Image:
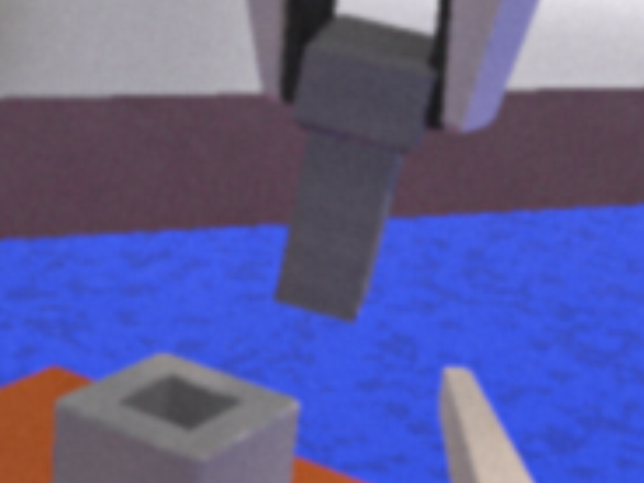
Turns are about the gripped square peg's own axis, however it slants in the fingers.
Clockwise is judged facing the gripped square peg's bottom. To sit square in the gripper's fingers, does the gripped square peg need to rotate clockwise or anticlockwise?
Anticlockwise

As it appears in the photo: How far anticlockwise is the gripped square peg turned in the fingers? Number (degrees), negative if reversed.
20.3
